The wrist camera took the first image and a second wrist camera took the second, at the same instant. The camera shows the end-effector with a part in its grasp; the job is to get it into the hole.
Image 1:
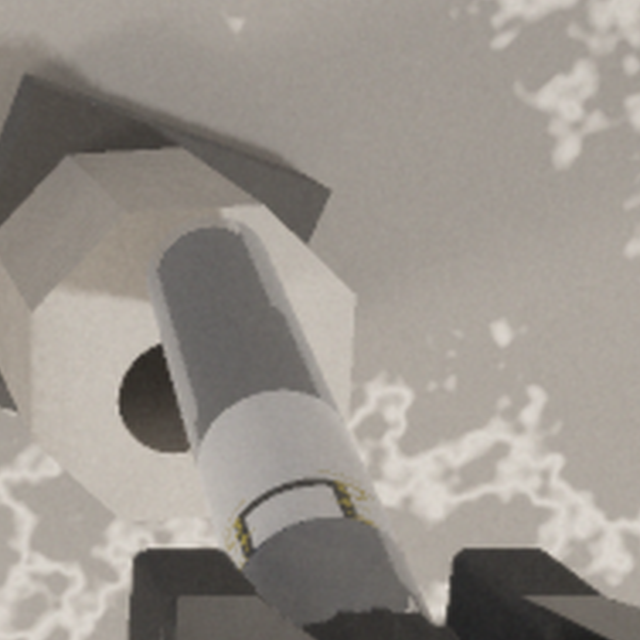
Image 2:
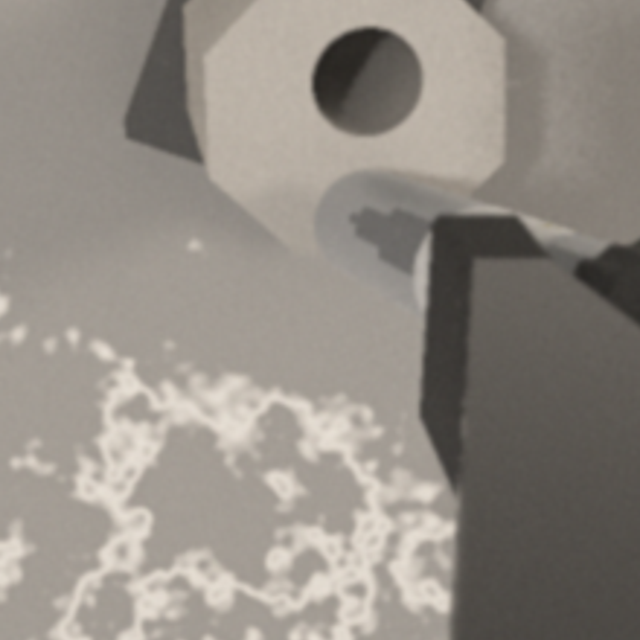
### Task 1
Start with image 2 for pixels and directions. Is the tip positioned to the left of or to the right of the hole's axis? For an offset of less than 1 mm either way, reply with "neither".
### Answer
neither
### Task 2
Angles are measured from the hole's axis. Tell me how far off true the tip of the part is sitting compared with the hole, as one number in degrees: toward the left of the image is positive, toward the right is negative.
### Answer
4°
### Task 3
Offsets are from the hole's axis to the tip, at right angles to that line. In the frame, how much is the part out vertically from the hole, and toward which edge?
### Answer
18.6 mm, toward the bottom edge
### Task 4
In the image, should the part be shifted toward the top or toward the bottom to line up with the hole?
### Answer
Toward the top
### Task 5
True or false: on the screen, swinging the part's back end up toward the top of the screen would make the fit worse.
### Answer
True
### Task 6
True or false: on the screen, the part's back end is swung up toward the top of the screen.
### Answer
True
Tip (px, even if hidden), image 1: (207, 271)
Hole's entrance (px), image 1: (177, 396)
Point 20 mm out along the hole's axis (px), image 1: (211, 440)
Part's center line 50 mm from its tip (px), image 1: (269, 444)
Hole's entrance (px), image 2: (367, 82)
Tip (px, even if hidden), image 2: (366, 223)
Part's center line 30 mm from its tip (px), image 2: (424, 249)
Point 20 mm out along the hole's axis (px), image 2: (391, 109)
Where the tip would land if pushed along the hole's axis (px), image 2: (357, 208)
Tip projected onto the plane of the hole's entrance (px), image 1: (193, 258)
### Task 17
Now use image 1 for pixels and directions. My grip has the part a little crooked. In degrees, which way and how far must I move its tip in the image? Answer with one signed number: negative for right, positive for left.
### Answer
4°
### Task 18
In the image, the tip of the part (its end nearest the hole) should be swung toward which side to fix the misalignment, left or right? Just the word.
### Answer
left
